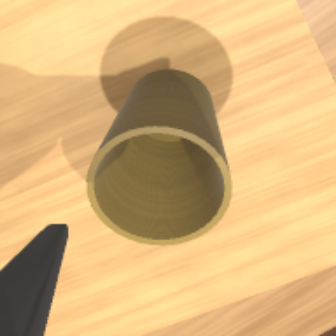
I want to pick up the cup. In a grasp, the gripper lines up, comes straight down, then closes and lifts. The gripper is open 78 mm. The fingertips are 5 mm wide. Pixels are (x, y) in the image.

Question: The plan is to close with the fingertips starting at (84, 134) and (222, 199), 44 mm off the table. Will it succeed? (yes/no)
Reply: yes
